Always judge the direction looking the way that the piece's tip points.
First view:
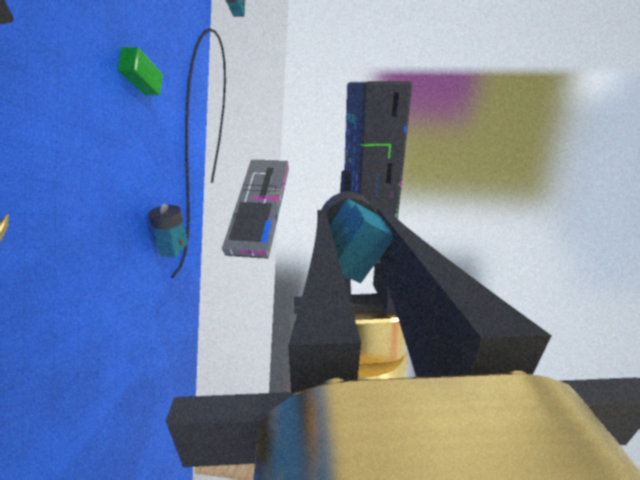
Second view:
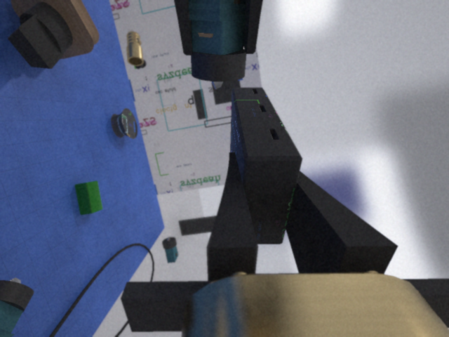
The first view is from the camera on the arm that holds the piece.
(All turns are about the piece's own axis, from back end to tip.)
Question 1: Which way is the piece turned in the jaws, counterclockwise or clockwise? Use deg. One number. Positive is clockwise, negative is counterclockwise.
31
